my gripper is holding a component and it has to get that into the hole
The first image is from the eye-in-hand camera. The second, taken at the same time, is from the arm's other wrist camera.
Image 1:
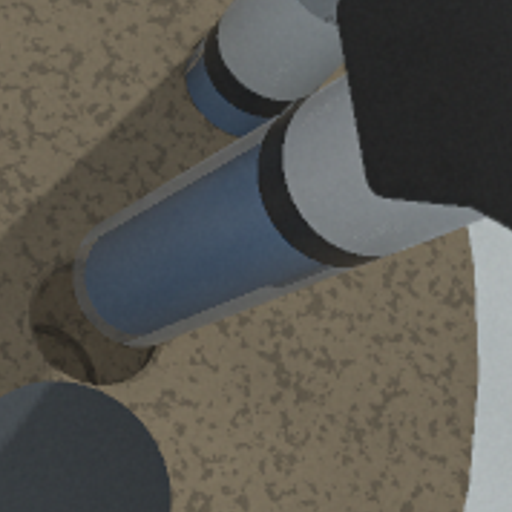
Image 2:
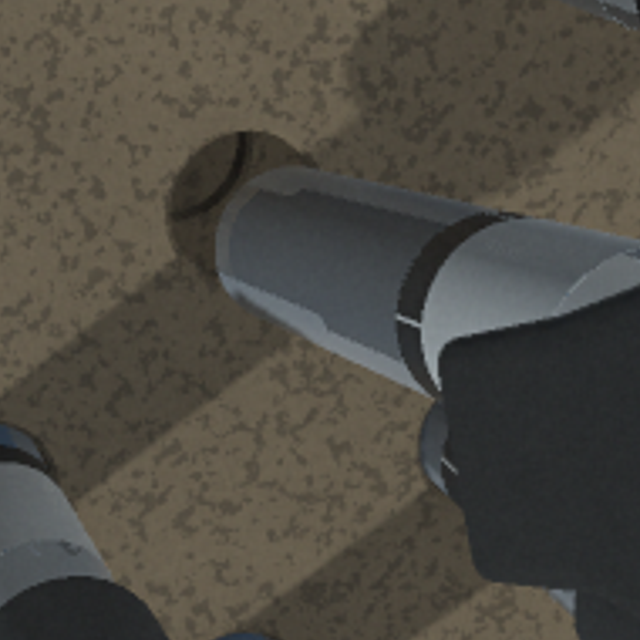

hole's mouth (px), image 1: (97,319)
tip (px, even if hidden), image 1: (133,281)
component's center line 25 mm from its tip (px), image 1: (222,237)
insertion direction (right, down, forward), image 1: [-0.26, 0.41, 0.88]
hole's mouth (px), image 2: (245,208)
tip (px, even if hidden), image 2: (286,244)
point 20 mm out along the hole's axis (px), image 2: (308,261)
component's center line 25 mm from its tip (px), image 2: (376,274)
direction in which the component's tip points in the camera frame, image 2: [-0.20, -0.25, 0.95]
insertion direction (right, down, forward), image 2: [-0.22, -0.41, 0.89]
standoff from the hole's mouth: 13.5 mm
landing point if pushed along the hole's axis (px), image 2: (245,209)
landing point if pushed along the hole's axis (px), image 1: (97,319)
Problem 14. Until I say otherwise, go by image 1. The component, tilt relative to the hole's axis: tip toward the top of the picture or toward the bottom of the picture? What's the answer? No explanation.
up
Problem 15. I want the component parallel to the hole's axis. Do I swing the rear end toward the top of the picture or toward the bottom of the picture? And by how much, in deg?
9.5° up
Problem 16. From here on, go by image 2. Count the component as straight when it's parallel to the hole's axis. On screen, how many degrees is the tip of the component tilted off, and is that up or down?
9.8°, down
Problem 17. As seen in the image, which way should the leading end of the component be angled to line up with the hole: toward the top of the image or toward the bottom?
top
